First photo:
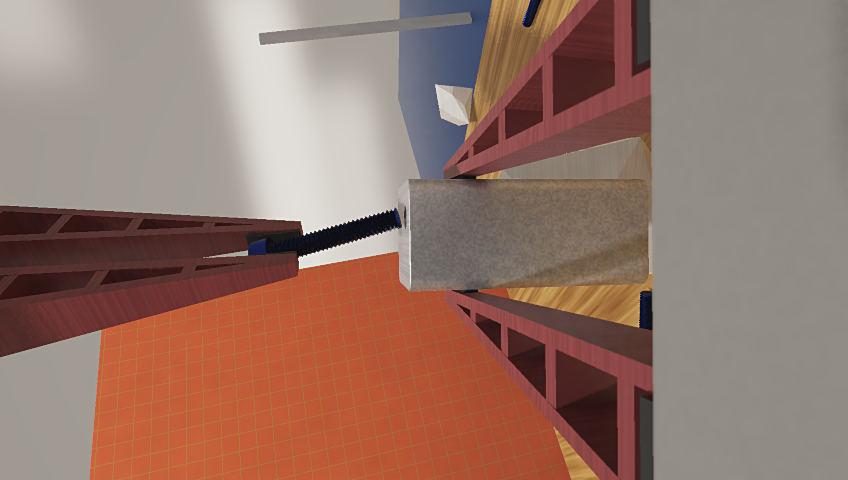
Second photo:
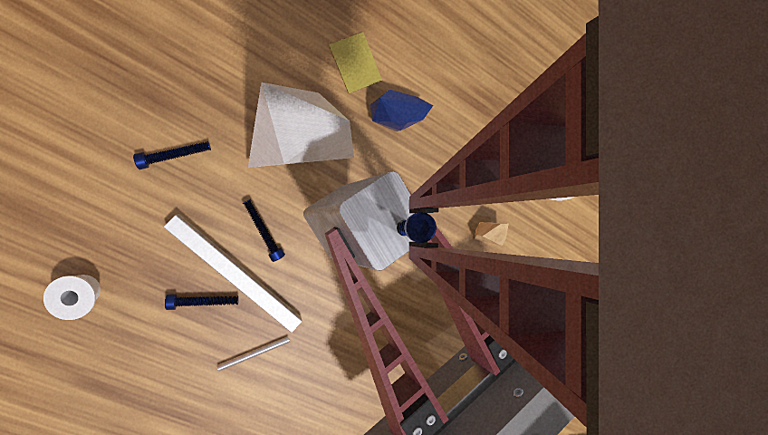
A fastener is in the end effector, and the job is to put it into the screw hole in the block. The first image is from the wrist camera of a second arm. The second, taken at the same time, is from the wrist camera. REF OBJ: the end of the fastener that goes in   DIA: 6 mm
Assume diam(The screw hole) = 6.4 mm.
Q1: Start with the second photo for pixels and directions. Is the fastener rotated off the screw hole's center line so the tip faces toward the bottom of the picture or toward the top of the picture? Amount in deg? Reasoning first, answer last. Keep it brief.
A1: Tip at (405,228)
30 mm back along its center line: (416,227)
If it were straight, that would be at (444,228)
The difference has a component of 0.5 px toward the top of the picture
At about 3.05 px/mm, that's 0.5 / 3.05 = 0.2 mm
Its back end leans asin(0.2 / 30) = 0° that way
Answer: 0°

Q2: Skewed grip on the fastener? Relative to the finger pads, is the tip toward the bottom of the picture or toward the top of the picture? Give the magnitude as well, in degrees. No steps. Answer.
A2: 0°

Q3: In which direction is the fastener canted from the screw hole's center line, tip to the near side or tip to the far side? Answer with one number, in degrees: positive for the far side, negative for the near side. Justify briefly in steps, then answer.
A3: If it were straight, the fastener would be seen about 25° from end-on
It's seen about 7° from end-on
Its back end leans 25 - 7 = 18° to the near side, so its tip points to the far side
Answer: 18
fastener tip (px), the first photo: (399,217)
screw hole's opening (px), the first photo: (405,217)
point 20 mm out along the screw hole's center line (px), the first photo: (329,218)
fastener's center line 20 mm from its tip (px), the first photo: (327,238)
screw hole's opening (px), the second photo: (404,227)
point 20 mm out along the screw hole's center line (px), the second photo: (427,228)
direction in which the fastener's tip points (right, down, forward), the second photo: [-0.07, 0.02, 1.00]
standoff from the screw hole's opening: 1.7 mm
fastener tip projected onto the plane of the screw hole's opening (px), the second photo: (404,228)
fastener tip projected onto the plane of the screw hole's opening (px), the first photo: (405,217)

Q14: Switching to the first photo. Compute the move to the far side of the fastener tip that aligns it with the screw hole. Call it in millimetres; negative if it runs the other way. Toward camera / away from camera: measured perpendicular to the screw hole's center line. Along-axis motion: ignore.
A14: 0.1

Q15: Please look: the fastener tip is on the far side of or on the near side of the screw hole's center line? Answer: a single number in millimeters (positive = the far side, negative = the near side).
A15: -0.1
